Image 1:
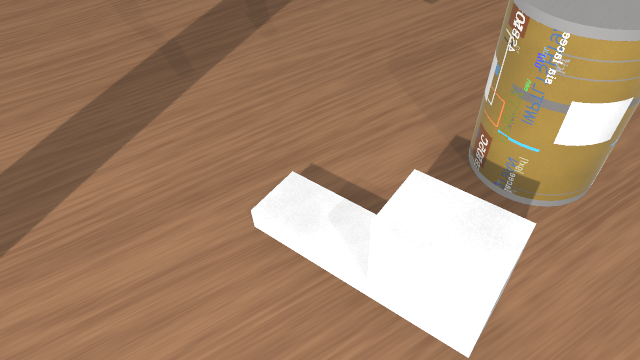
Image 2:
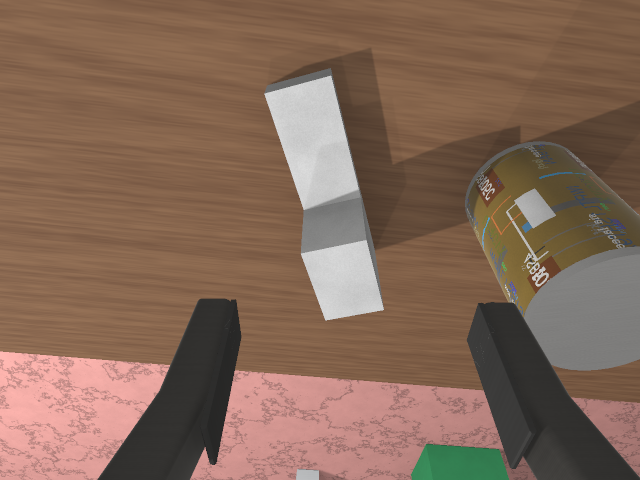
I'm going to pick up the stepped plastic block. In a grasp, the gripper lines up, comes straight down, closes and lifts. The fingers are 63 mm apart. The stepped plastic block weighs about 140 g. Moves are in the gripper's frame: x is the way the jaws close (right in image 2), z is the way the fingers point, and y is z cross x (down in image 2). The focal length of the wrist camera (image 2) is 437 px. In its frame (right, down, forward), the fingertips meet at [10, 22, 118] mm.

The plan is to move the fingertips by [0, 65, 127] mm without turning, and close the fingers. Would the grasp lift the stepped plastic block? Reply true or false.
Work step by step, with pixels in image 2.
Open fingertips: [282, 238] and [389, 239]
Their height above the table: 39 mm
Way in: clear.
The fingers overlap it by 20 mm from their tips.
Width at the pads: 40 mm
Once gripped, the pads press on it about 5° from head-on.
Weight: about 140 g
Center of mass: [336, 226], 3 mm horizontally from the middle of where it's gripped
The pads can hold that.
Answer: true

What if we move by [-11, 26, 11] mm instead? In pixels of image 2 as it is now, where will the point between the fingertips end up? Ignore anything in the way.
[316, 349]

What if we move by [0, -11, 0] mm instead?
[358, 290]
